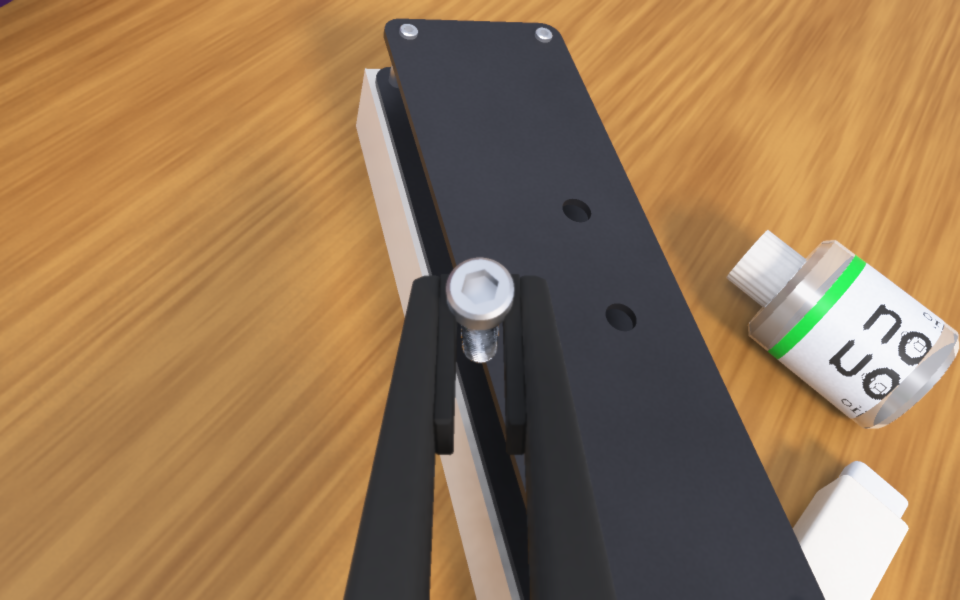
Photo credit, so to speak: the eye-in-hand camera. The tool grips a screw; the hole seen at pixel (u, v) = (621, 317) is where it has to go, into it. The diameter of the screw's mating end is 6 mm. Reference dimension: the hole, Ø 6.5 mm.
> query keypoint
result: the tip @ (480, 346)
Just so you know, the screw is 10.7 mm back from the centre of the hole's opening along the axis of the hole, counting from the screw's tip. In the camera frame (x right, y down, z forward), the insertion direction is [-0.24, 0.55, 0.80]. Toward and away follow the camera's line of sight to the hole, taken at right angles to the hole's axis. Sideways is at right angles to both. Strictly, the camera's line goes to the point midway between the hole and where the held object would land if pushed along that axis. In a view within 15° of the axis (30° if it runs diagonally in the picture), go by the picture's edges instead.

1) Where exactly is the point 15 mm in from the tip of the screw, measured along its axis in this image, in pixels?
(480, 314)
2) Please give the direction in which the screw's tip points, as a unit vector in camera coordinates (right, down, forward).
[0.00, 0.37, 0.93]
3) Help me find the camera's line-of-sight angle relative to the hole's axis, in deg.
40.9
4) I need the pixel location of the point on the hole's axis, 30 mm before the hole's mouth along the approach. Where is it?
(688, 220)
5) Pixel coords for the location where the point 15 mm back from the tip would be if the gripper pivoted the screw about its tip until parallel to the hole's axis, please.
(503, 295)
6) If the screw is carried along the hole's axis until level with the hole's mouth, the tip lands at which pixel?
(465, 377)
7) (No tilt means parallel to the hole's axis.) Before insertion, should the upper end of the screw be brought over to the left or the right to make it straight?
right
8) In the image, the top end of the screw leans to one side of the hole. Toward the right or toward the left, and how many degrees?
Toward the left, 5.4°
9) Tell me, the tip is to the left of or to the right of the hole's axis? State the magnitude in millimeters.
19.0 mm left
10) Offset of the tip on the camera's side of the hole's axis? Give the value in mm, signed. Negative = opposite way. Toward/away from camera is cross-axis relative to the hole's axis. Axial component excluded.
+30.4
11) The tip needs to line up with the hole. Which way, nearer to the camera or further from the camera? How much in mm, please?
30.4 mm further
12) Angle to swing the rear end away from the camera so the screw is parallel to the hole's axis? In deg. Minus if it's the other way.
+18.2
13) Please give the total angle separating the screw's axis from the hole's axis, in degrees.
19.0
